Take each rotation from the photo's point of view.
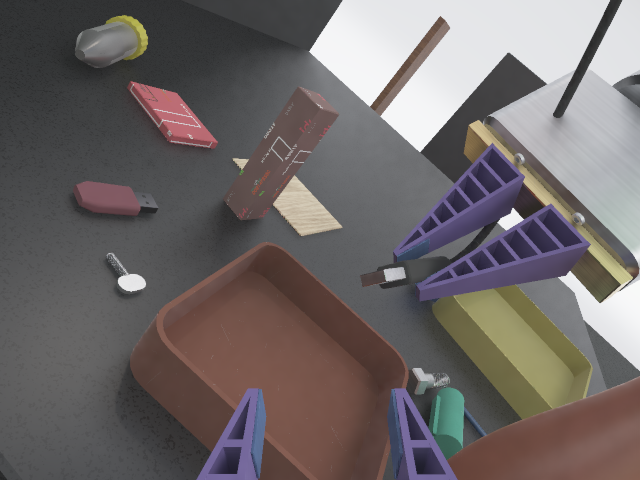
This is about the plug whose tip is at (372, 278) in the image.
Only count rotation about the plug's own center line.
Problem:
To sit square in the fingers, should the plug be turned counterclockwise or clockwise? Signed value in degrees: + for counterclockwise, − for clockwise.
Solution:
27.7

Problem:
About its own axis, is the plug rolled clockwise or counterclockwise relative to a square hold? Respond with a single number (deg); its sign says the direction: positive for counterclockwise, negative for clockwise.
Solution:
-27.7
